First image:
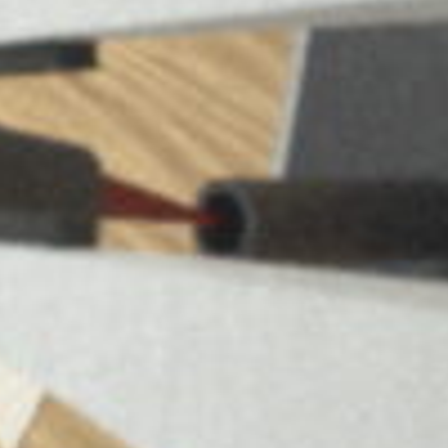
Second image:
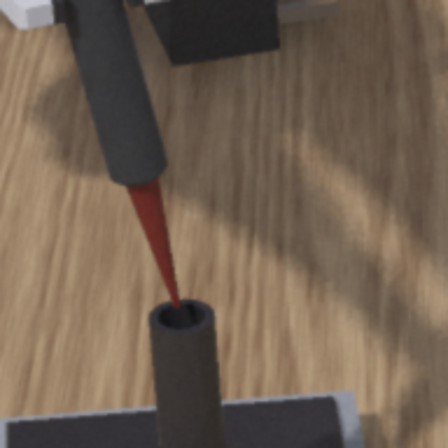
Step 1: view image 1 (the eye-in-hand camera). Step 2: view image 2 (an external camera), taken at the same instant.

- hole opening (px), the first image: (222, 224)
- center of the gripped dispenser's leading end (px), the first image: (213, 220)
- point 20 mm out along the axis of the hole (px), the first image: (102, 227)
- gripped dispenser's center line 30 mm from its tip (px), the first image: (44, 184)
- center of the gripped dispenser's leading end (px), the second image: (177, 305)
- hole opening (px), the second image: (181, 316)
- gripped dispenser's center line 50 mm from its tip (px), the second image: (100, 35)
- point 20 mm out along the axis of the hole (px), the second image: (172, 211)
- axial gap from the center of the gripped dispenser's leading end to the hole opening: 1.9 mm
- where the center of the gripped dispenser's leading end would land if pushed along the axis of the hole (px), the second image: (178, 315)
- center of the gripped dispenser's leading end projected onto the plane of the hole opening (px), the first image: (224, 220)

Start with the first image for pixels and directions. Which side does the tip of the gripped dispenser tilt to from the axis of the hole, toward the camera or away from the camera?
away

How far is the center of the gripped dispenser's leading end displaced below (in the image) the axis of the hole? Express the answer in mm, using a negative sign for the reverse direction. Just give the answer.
-0.4
